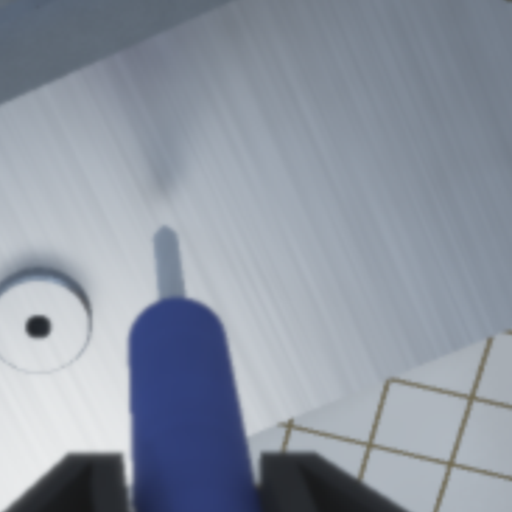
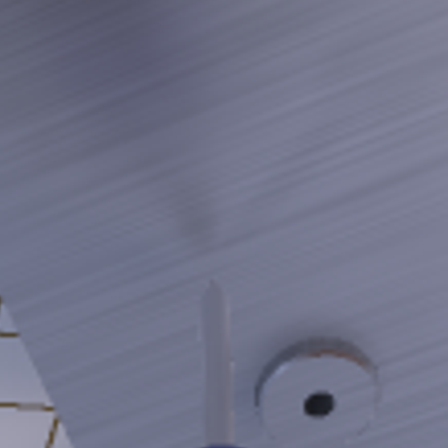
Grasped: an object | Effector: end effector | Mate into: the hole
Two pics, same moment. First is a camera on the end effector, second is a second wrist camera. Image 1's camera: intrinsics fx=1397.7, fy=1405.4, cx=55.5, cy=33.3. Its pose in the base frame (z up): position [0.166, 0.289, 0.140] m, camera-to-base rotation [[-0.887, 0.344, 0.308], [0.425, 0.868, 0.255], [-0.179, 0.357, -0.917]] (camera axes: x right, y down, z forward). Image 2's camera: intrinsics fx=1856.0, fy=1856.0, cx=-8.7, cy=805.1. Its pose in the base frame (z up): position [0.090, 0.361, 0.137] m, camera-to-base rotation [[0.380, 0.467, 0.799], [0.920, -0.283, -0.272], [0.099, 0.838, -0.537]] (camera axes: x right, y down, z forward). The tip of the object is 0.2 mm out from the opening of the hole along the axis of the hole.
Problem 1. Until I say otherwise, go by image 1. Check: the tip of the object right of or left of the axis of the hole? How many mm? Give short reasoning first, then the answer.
Tip at [164, 226], hole at [38, 327]
Gap along the axis ≈ 0.2 mm
Pushed straight in, it lands at [164, 225]
Its miss has a component of 132.0 px right
Scale that way ≈ 9.5 px/mm
Offset = 132.0 / 9.5 = 13.9 mm
Answer: right, 13.9 mm

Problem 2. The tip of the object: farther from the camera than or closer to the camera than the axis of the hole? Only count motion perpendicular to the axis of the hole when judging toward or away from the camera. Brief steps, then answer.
Image 1: tip at [164, 226], hole at [38, 327]
Image 2: tip at [213, 279], hole at [319, 405]
Let g be the gap along the axis, d the offset away from image 1's camera, and s the offset to the right in image 1
s ≈ 13.9 mm
In image 1 it looks -10.5 mm out along the axis: 0.47 g + 0.88 d - 0.09 s = -10.5
In image 2 it looks -6.3 mm across the axis (right is positive): 0.96 d + 0.28 s = -6.3
Solving: g = 0.2 mm, d = -10.6 mm
Answer: closer

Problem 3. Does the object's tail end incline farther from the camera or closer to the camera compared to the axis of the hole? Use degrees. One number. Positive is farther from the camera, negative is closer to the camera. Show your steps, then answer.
If it were straight, the object would be seen about 25° from end-on
It's seen about 20° from end-on
Its tail end leans 25 - 20 = 5° closer to the camera, so its tip points farther from the camera
Answer: -5

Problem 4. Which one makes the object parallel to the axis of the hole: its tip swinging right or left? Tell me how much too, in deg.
left, 2°

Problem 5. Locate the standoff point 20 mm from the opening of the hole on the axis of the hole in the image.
[35, 431]

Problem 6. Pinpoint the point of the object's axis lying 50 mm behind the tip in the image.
[191, 471]

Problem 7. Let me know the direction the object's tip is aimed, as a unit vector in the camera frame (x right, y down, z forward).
[0.04, -0.20, 0.98]

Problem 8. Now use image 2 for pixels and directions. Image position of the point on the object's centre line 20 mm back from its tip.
[217, 417]

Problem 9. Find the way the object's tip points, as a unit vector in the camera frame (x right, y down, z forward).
[0.06, -0.75, 0.66]

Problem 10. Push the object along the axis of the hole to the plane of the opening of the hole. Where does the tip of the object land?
[213, 278]
